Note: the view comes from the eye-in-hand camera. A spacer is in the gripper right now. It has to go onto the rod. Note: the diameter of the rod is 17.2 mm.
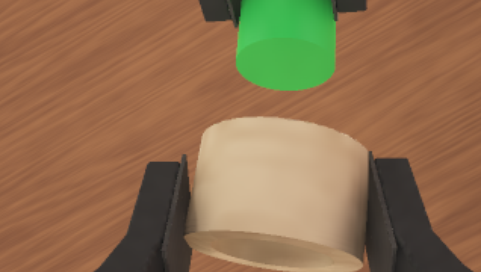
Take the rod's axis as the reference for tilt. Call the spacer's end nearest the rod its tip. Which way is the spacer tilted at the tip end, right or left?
Right
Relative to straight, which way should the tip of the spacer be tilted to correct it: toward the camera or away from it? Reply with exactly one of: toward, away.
away
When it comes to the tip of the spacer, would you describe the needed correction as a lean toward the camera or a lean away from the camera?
Away
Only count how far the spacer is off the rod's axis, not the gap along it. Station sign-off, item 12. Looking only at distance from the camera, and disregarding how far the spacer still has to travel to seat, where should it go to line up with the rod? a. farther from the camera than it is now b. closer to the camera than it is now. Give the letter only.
a
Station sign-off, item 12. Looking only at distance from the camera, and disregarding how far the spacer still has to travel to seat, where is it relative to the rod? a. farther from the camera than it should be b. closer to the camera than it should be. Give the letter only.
b
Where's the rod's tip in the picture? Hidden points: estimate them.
(285, 65)
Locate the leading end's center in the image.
(285, 149)
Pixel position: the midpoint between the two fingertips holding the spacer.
(277, 195)
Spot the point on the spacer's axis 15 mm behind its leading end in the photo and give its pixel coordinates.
(272, 244)
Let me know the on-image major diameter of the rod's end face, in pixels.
99 px
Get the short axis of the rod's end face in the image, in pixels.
53 px
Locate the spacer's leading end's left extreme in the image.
(202, 139)
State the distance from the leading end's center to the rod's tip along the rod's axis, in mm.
17 mm
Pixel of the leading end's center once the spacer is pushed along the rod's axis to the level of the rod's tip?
(289, 60)
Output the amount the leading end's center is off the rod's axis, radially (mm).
2 mm
